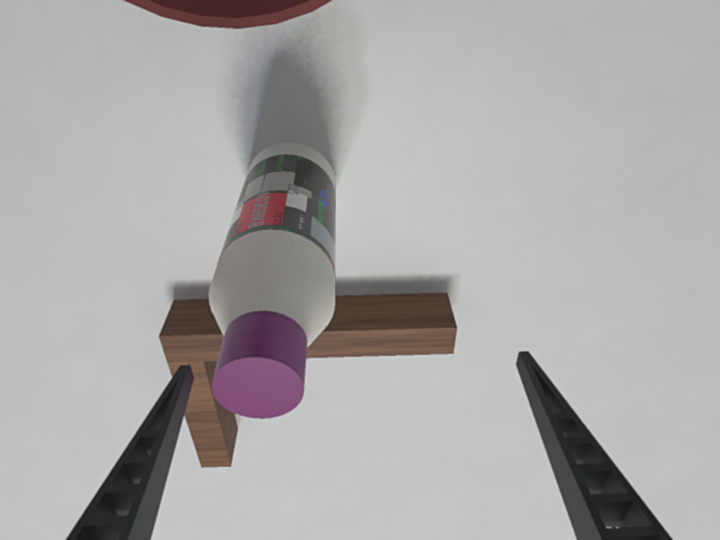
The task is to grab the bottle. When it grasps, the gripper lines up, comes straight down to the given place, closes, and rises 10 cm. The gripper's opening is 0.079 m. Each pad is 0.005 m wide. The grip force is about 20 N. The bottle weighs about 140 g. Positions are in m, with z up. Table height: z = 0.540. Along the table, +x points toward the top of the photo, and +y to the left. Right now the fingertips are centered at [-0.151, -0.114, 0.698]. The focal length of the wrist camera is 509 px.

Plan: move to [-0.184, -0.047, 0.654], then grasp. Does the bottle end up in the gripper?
No

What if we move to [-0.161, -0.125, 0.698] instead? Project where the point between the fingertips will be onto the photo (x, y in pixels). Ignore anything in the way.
[399, 389]

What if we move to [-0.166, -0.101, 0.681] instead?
[307, 358]

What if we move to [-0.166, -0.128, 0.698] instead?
[409, 402]

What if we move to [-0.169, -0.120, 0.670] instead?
[373, 338]

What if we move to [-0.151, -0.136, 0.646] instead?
[417, 245]

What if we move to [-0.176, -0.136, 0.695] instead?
[434, 415]

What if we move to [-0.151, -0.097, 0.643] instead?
[297, 242]

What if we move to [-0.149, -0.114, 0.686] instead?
[354, 325]
